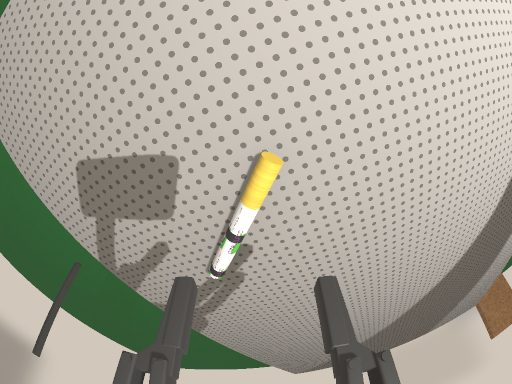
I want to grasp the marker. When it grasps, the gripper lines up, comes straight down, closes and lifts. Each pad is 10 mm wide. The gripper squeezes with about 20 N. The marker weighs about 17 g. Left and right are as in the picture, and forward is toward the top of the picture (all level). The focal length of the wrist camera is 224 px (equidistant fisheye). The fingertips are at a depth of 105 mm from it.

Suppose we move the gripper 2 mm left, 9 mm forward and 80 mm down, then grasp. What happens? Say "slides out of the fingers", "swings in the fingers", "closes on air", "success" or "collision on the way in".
success

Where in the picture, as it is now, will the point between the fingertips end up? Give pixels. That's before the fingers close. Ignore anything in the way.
[252, 184]

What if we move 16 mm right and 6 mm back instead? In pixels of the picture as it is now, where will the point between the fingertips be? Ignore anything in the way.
[286, 290]

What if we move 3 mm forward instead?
[255, 282]

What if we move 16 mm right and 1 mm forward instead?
[288, 283]

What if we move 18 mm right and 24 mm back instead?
[286, 305]
